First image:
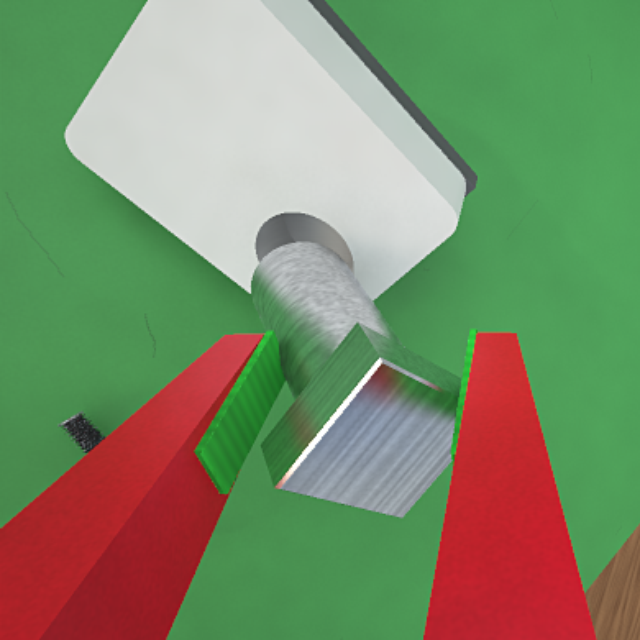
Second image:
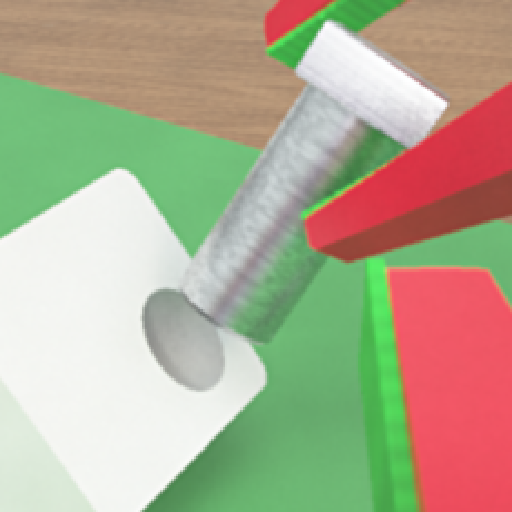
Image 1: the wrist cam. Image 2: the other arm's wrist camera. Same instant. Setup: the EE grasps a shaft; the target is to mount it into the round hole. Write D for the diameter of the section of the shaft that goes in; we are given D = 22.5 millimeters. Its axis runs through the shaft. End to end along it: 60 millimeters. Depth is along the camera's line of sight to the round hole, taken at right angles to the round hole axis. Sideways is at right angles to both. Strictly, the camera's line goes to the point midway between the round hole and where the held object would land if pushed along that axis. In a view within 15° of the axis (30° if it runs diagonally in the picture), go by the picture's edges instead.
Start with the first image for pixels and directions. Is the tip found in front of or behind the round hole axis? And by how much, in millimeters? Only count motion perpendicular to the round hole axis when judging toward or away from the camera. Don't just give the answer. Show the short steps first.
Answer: The first image: tip at [302, 285], round hole at [305, 258]
The second image: tip at [222, 315], round hole at [184, 339]
Let g be the gap along the axis, d the offset away from the first image's camera, and s the offset to the right in the first image
s ≈ 2.7 mm
In the first image it looks 5.6 mm out along the axis: 0.55 g + 0.83 d - 0.01 s = 5.6
In the second image it looks 9.1 mm out along the axis: 0.8 g + 0.16 d + 0.58 s = 9.1
Solving: g = 9.3 mm, d = 0.6 mm
Answer: 0.6 mm behind

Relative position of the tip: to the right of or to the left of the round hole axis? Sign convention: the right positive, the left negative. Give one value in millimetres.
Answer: 2.7

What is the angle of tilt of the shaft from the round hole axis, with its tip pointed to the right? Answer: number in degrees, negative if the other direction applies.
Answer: -24

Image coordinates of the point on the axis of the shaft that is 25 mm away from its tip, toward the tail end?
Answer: [332, 340]

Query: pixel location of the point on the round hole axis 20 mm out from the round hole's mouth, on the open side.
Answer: [276, 300]

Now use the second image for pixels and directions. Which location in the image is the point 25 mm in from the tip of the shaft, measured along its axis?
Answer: [290, 213]

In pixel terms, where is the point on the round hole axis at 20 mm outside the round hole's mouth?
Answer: [253, 297]

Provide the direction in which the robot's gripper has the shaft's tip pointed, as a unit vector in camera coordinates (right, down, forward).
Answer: [-0.54, 0.79, 0.31]

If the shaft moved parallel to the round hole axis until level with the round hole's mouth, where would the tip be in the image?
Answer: [190, 334]

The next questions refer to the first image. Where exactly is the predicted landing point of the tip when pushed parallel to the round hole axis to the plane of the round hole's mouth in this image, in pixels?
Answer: [314, 266]

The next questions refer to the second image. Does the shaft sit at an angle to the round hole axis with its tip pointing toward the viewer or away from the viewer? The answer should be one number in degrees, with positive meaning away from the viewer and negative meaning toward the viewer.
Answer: -20

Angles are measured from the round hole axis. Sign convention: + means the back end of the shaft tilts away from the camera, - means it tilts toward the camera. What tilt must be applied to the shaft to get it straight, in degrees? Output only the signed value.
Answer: -20
